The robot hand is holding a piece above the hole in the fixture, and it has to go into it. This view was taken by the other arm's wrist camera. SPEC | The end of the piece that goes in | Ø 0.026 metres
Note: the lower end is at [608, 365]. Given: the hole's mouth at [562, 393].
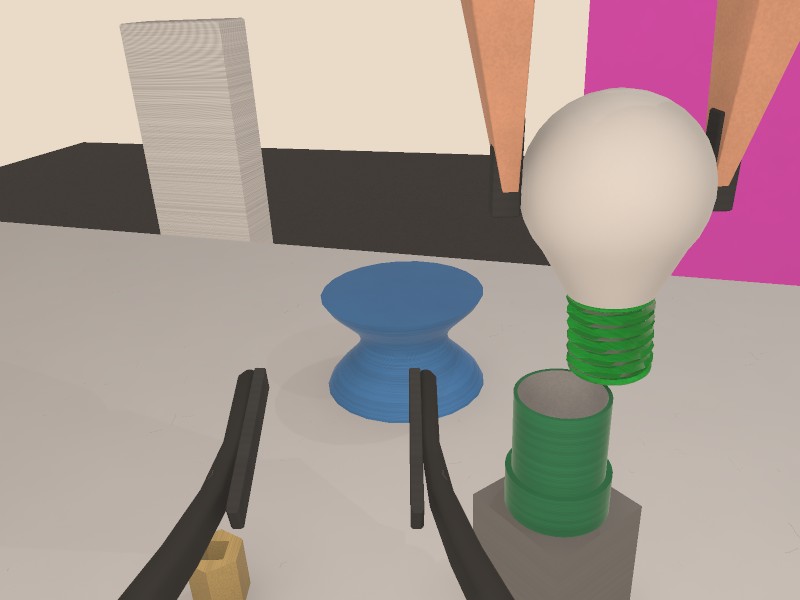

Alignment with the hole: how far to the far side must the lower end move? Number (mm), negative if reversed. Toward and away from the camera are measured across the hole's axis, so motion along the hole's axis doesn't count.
-14.0
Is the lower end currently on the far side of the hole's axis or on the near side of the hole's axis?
Far side
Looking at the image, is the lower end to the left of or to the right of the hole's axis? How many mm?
Right, 12.8 mm
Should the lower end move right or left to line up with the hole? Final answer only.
Left
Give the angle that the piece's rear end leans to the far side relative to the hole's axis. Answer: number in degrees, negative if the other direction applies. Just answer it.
-2
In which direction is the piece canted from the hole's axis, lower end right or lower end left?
Right
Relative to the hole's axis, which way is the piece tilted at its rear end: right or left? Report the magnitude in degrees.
Left, 3 deg
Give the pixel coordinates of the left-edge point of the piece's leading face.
[569, 362]
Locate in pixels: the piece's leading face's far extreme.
[609, 346]
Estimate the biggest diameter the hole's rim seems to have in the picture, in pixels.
92 px
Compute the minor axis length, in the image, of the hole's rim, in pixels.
47 px
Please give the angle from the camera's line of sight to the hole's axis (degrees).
58 deg
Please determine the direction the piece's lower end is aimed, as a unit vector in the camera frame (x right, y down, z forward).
[0.10, 0.90, 0.43]
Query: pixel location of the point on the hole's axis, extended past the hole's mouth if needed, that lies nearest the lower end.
[563, 383]
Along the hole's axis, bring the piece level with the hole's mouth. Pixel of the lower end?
[607, 374]
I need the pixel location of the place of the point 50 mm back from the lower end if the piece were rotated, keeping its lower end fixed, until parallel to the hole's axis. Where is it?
[623, 210]
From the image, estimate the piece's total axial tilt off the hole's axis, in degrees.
3 deg
